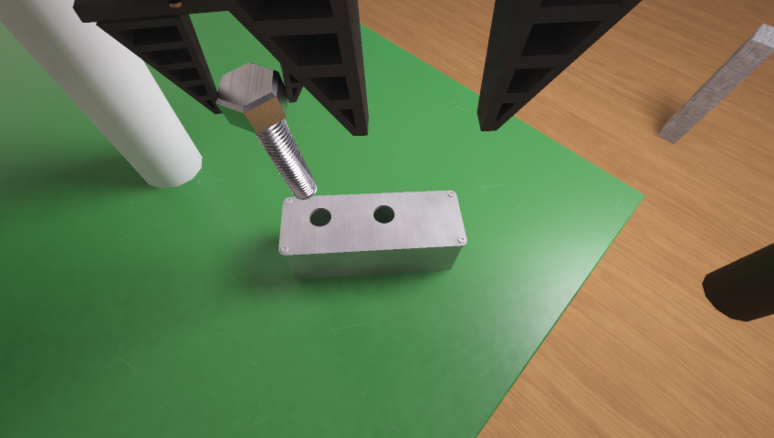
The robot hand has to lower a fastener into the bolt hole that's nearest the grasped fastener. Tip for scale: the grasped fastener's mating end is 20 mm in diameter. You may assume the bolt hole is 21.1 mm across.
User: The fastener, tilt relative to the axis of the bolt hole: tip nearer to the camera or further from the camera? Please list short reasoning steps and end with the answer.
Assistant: If it were straight, the fastener would be seen about 38° from end-on
It's seen about 35° from end-on
Its top leans 38 - 35 = 3° nearer to the camera, so its tip points further from the camera
So: further
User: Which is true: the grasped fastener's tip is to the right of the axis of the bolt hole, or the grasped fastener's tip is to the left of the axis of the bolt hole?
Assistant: left
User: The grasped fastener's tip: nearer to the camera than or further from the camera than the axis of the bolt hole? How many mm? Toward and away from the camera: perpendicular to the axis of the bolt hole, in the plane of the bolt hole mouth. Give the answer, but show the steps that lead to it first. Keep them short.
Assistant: Tip at (305, 189), bolt hole at (320, 217)
Gap along the axis ≈ 57.1 mm
Pushed straight in, it lands at (315, 226)
Its miss has a component of 7.3 px nearer to the camera
Scale that way ≈ 0.89 px/mm
Offset = 7.3 / 0.89 = 8.2 mm
So: nearer, 8.2 mm
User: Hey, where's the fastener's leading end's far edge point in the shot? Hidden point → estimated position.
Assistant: (302, 180)
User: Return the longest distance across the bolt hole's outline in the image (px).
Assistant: 22 px
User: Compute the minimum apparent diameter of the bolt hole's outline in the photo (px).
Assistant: 18 px
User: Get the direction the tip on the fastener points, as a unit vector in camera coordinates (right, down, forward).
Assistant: [0.06, 0.43, 0.90]
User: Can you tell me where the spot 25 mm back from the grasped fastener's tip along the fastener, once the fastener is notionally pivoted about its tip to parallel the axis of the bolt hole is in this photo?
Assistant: (299, 169)
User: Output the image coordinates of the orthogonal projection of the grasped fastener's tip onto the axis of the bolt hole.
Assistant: (311, 180)
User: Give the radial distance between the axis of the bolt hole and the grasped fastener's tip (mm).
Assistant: 10.6 mm
